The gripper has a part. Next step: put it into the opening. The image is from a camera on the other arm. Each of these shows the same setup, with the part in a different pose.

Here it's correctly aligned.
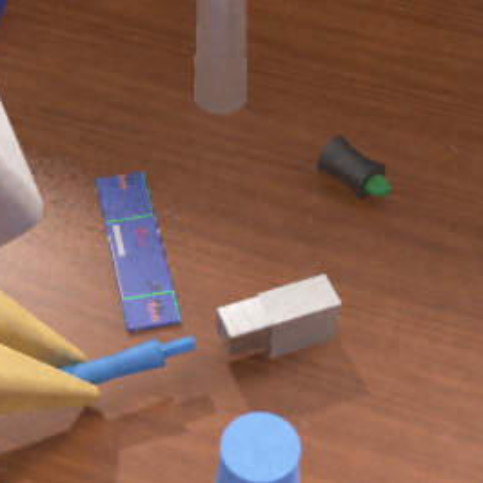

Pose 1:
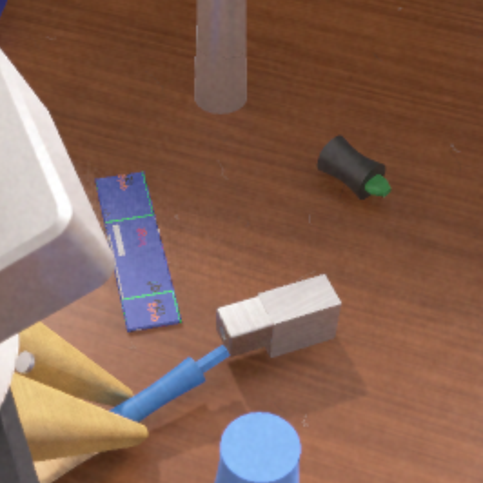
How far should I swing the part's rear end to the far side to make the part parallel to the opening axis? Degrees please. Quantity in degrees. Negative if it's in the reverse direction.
+2
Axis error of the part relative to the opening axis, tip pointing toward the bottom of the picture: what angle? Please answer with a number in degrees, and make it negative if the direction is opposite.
-16
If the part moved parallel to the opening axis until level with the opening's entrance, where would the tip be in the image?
(229, 349)
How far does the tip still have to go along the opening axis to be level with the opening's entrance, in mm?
1.4 mm
